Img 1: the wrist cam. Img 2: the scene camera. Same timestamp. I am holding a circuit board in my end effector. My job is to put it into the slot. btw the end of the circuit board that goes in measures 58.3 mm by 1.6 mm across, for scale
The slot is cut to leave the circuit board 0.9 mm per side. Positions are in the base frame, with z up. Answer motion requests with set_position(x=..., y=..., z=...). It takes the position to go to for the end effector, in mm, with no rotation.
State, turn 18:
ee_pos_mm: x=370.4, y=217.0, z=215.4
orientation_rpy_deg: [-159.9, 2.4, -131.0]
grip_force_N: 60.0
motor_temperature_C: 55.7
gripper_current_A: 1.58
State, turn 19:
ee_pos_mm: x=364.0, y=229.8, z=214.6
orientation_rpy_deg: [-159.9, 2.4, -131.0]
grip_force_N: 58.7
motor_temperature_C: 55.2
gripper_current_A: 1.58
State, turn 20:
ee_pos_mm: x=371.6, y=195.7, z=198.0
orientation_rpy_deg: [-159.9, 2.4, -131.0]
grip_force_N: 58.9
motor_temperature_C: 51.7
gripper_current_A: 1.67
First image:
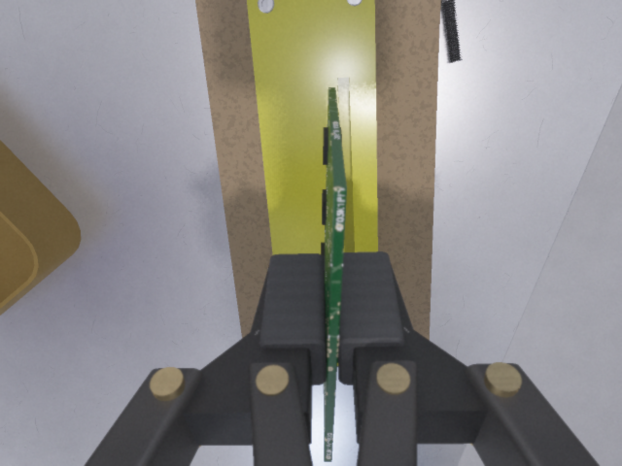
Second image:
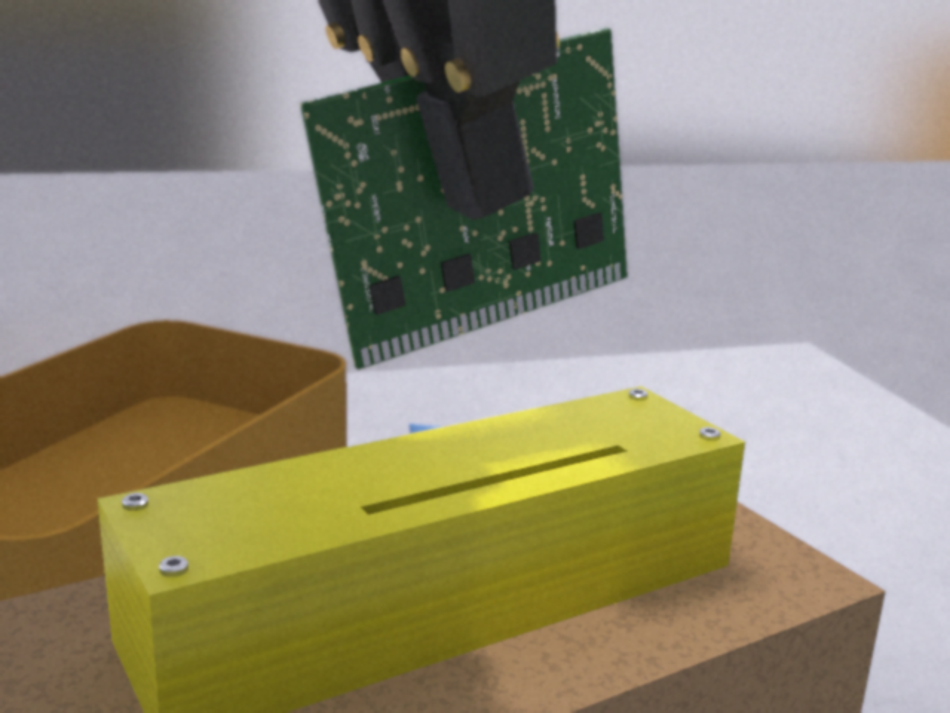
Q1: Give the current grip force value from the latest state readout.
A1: 58.9 N
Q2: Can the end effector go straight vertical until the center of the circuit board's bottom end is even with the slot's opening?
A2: set_position(x=371.6, y=195.7, z=167.0)
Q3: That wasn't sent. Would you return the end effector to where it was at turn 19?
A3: set_position(x=364.0, y=229.8, z=214.6)
